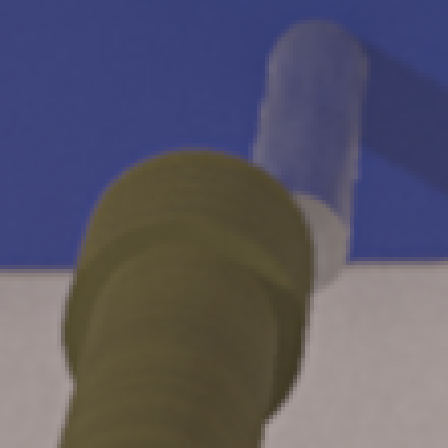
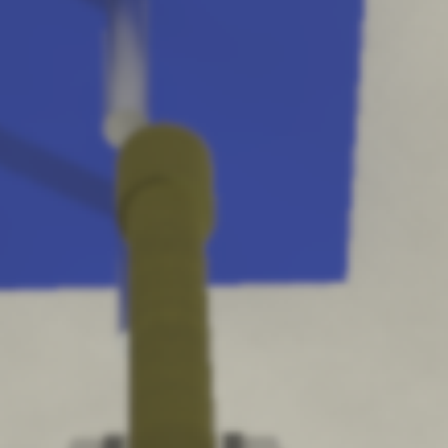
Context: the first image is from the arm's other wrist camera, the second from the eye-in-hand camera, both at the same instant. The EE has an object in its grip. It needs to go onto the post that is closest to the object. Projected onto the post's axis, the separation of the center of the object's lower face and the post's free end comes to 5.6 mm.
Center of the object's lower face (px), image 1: (199, 258)
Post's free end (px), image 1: (293, 246)
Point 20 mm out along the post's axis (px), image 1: (273, 384)
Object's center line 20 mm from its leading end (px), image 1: (170, 402)
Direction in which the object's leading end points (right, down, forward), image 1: [-0.01, -0.43, 0.90]
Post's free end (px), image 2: (127, 129)
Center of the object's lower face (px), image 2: (164, 163)
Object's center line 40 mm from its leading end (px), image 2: (170, 375)
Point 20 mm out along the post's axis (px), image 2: (127, 223)
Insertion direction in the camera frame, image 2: [-0.05, -0.72, 0.70]
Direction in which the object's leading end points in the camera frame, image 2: [-0.05, -0.72, 0.70]
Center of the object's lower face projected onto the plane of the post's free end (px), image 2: (163, 138)
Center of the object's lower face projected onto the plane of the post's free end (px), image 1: (207, 222)
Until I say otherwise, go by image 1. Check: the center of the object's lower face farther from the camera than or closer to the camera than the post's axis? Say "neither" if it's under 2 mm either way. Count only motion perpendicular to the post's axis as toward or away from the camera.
neither
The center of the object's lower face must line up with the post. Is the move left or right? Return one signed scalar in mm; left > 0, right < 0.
-4.5
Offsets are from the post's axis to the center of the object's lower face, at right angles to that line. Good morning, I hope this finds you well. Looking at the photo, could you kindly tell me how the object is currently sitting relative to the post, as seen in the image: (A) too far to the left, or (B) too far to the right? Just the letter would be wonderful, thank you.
A
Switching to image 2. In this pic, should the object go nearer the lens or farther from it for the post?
Nearer
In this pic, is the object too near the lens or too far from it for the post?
Too far
